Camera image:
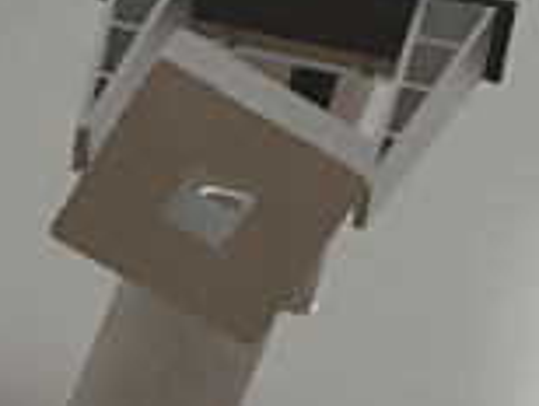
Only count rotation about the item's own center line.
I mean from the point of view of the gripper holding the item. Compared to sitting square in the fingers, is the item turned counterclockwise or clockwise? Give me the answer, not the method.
Counterclockwise

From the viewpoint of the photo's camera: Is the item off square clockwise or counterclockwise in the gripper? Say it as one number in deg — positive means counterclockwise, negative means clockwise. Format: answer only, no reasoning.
-21
